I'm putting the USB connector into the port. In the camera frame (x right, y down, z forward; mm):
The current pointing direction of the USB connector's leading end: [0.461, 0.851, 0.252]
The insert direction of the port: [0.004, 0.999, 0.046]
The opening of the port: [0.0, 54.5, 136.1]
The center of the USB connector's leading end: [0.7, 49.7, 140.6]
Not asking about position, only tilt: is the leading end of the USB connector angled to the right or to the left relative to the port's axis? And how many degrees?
right, 27°
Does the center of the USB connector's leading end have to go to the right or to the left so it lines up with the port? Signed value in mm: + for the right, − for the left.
-0.7
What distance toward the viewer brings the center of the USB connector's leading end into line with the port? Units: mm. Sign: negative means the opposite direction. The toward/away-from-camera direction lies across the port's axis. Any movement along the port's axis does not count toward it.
4.7
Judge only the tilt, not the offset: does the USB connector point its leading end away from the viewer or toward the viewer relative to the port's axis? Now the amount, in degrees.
away, 14°
